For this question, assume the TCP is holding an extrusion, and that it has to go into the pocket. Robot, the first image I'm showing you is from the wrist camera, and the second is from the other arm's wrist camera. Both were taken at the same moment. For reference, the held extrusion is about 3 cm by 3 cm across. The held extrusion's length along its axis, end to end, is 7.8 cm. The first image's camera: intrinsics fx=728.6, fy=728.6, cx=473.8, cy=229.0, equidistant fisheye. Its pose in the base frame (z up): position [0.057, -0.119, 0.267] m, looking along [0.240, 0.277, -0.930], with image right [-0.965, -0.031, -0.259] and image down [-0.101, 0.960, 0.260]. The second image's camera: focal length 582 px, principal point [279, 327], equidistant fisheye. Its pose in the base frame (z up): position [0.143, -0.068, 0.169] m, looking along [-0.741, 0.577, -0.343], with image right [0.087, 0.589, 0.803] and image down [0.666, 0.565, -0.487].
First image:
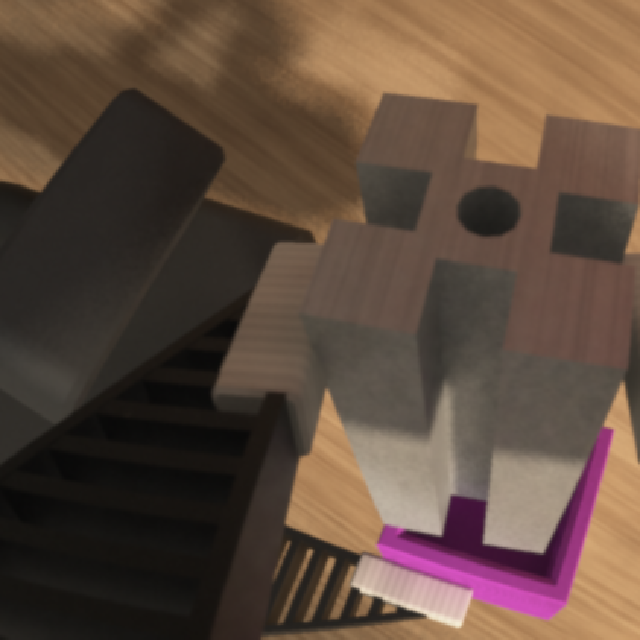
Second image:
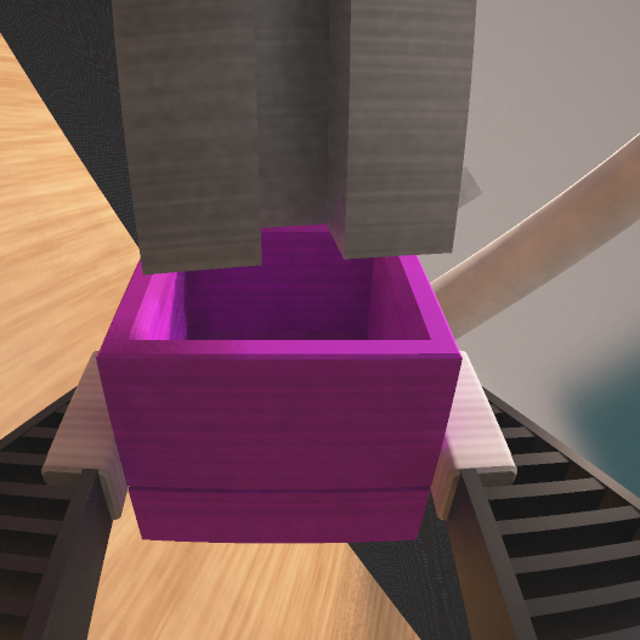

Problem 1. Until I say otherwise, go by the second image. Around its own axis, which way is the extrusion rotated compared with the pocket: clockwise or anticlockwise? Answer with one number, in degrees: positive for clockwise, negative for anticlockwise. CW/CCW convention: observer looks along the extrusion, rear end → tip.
-7
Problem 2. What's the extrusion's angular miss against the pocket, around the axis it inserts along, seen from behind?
7 degrees counterclockwise
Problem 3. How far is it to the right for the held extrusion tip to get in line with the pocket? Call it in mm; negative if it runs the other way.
-0.3
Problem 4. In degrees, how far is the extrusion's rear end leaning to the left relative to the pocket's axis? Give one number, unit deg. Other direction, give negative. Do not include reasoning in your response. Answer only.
1
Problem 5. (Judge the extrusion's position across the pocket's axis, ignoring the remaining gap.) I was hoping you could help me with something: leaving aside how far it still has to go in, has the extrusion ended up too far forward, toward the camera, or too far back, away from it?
forward
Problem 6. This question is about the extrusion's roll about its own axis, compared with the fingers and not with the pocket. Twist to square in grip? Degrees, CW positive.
-9°
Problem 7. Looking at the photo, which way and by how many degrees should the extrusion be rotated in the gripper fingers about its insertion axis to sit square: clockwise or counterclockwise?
counterclockwise, 9°
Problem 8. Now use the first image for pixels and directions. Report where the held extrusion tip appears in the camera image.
[477, 465]
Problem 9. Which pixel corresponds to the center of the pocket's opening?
[500, 487]
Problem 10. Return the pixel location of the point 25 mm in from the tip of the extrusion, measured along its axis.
[479, 416]
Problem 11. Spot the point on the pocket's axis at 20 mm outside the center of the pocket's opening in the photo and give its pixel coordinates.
[505, 457]
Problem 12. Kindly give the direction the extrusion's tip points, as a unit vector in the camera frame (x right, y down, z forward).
[-0.01, 0.60, 0.80]
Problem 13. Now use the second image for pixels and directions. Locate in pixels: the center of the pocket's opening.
[279, 268]
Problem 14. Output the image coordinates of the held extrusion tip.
[282, 203]
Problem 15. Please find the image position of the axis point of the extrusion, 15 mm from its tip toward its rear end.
[280, 76]
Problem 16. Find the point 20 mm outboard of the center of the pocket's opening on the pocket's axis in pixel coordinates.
[279, 119]
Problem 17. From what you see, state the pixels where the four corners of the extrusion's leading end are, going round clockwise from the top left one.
[160, 172], [372, 160], [452, 252], [143, 275]
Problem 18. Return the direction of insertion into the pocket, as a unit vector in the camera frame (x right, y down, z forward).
[0.00, 0.84, 0.55]
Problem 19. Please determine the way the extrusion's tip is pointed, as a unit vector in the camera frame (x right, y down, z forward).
[0.02, 0.83, 0.56]
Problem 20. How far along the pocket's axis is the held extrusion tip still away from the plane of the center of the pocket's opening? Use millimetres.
11.1 mm
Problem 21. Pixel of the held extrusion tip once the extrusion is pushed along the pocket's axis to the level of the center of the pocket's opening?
[282, 286]
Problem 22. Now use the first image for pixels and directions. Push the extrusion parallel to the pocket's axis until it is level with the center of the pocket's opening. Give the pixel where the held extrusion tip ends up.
[476, 481]
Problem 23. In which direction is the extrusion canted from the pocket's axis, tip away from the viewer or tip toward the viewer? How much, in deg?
1 deg toward
